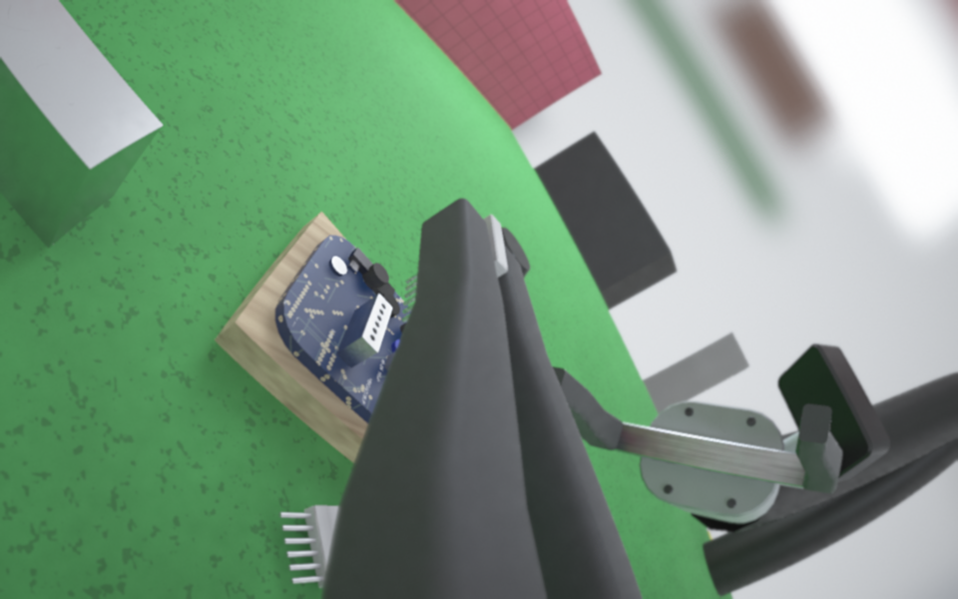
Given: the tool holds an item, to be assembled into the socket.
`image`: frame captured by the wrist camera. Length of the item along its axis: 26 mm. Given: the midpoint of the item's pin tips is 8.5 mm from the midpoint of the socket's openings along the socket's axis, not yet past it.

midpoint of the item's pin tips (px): (404, 300)
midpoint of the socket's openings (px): (378, 321)
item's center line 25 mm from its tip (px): (497, 241)
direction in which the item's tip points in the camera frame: [-0.80, 0.47, 0.37]
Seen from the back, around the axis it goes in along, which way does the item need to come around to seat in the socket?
Clockwise
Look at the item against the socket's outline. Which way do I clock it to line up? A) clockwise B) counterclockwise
A
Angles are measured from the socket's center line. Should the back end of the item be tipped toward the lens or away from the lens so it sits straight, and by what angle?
Away from the lens, 2°
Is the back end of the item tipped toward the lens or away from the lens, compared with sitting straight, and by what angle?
Toward the lens, 2°
